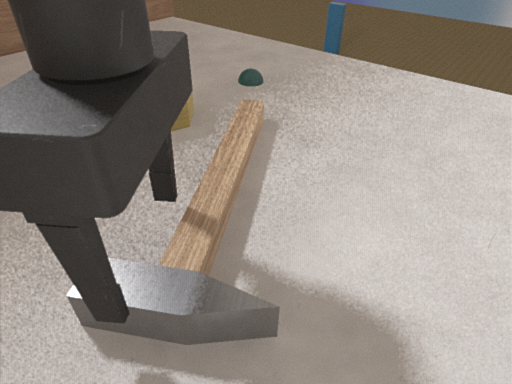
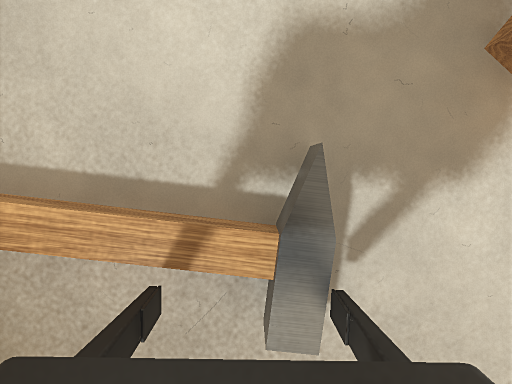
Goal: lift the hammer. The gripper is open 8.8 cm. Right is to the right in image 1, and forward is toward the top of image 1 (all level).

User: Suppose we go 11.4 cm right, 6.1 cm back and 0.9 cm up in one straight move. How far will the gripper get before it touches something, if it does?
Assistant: All the way
